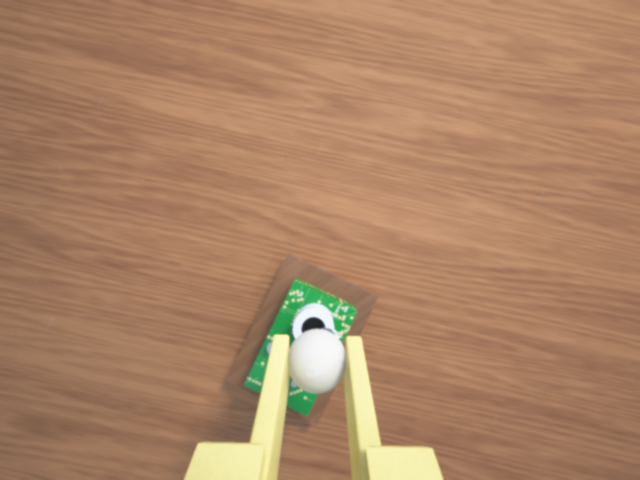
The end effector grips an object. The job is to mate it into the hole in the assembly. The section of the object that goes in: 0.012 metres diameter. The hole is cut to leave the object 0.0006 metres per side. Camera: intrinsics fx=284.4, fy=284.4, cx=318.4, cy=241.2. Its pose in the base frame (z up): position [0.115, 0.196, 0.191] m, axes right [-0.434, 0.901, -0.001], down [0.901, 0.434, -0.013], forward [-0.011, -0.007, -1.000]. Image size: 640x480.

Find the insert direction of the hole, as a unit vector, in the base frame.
[0.00, 0.00, -1.00]
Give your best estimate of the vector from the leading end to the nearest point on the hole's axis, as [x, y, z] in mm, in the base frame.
[1.6, -7.3, 0.0]
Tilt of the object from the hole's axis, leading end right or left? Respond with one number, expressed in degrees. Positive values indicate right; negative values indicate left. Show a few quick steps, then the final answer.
Leading end at [328, 339]
30 mm back along its center line: [314, 363]
If it were straight, that would be at [330, 365]
The difference has a component of 15.6 px left
At about 2.63 px/mm, that's 15.6 / 2.63 = 5.9 mm
Its rear end leans asin(5.9 / 30) = 11° that way, so its leading end points right
=> 11
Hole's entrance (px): [313, 329]
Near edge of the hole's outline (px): [313, 316]
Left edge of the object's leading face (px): [316, 338]
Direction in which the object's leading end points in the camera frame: [0.20, 0.02, 0.98]
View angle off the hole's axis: 16°
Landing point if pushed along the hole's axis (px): [327, 332]
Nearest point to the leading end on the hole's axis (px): [313, 335]
